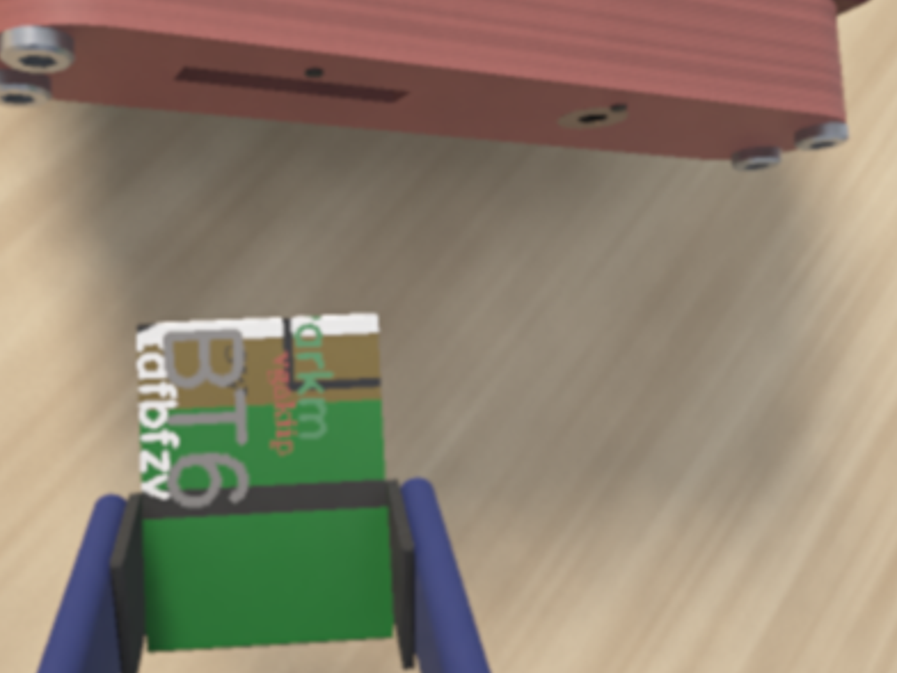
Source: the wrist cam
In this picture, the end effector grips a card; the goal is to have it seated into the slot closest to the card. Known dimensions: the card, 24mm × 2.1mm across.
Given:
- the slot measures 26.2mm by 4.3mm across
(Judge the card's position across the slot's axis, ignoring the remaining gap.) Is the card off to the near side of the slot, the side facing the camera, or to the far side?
near
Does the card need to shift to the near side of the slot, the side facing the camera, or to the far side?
far
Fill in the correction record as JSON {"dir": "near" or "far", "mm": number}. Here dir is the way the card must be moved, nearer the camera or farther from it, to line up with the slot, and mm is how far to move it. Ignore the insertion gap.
{"dir": "far", "mm": 5.0}
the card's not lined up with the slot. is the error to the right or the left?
to the left
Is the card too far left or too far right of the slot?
left
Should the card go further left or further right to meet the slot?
right
